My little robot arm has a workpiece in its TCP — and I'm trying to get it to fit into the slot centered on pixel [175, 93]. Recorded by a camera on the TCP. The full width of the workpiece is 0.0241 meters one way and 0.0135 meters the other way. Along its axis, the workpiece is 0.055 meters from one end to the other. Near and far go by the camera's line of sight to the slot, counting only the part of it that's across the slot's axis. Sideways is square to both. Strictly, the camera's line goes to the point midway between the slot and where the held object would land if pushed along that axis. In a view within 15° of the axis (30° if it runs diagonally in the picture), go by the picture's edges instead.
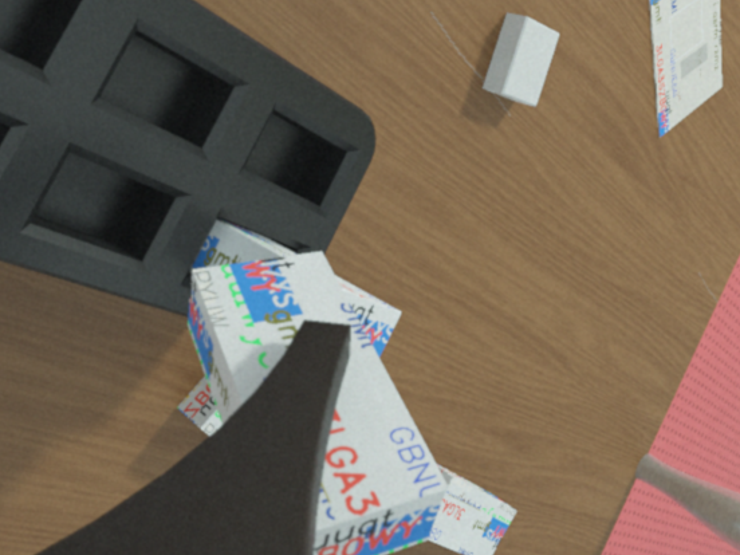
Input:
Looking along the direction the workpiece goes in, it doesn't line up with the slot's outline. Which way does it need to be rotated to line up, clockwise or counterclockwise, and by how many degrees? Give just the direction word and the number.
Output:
clockwise 34.0
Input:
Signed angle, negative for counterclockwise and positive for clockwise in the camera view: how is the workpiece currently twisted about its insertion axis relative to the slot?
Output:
-34.0°
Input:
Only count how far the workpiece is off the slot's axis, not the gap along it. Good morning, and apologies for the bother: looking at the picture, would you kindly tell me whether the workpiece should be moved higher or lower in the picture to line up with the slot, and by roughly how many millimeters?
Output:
Higher, by 27 mm
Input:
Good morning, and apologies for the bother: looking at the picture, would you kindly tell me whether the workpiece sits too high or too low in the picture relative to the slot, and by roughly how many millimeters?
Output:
Too low, by 27 mm
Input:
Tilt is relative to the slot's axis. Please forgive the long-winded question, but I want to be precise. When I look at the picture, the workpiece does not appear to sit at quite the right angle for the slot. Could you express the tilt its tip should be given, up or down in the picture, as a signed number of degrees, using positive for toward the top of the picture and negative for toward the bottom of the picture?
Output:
-23.6°
